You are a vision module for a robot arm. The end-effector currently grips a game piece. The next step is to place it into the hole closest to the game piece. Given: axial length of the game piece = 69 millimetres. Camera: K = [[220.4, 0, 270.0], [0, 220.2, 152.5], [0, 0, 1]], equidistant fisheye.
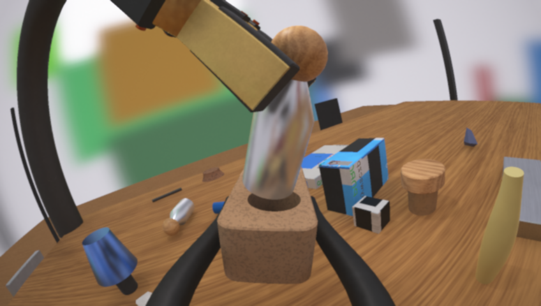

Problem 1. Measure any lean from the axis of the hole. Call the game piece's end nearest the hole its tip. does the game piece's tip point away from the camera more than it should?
yes
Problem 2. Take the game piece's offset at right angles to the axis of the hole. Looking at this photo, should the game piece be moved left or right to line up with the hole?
It should be moved right.
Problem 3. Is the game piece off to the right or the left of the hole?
It's off to the left.
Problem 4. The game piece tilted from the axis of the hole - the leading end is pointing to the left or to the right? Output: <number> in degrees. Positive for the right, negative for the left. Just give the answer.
-11
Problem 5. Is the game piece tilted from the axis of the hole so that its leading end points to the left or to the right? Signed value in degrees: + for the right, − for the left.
-11
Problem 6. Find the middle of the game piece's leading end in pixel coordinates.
(268, 183)
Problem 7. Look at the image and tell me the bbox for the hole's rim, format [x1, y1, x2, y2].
[247, 188, 300, 211]
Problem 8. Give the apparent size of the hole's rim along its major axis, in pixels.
53
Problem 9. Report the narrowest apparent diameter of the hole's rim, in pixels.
23
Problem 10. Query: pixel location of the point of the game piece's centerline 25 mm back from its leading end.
(279, 134)
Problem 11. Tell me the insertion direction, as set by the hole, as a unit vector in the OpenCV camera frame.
[0.00, 0.97, 0.24]
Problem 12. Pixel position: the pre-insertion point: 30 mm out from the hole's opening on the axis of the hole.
(274, 136)
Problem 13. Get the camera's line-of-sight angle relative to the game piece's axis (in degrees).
55
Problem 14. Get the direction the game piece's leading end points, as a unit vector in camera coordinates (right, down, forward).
[-0.19, 0.87, 0.45]
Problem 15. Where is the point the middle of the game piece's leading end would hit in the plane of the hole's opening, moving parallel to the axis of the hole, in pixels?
(268, 199)
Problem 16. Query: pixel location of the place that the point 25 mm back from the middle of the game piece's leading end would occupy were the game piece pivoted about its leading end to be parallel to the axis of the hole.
(268, 129)
